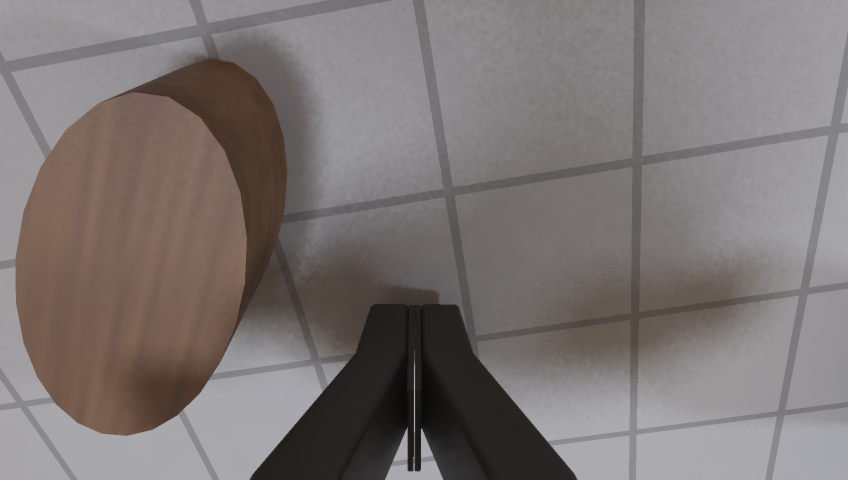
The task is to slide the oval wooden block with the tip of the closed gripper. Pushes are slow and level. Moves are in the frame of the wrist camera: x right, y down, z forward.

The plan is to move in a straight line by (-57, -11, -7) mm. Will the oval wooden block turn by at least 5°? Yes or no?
Yes
